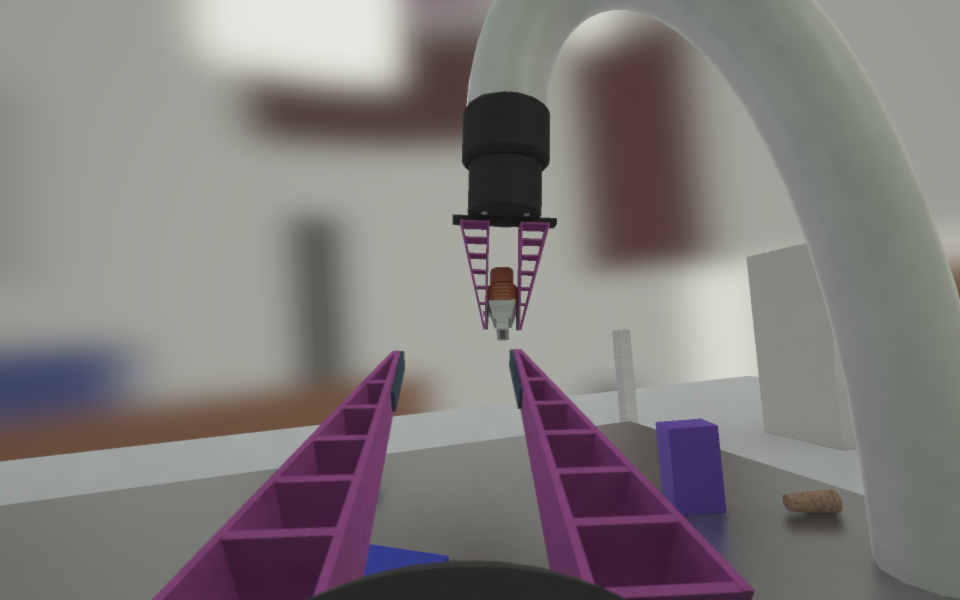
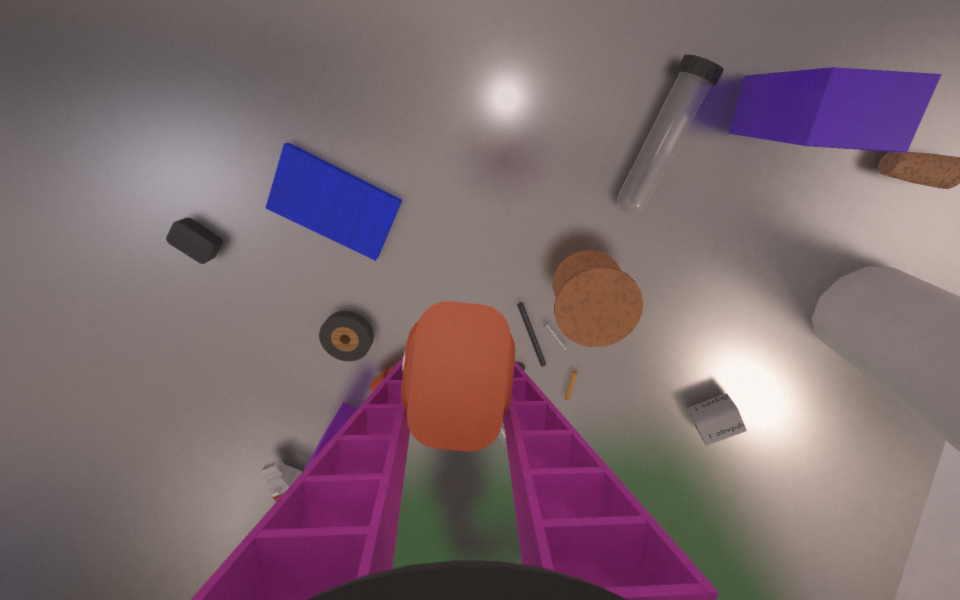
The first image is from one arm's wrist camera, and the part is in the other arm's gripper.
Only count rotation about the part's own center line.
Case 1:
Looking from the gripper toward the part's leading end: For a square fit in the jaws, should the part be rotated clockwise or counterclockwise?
counterclockwise

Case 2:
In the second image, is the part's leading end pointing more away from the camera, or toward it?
away

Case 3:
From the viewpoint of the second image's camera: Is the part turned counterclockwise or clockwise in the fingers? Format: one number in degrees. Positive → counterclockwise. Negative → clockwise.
-6
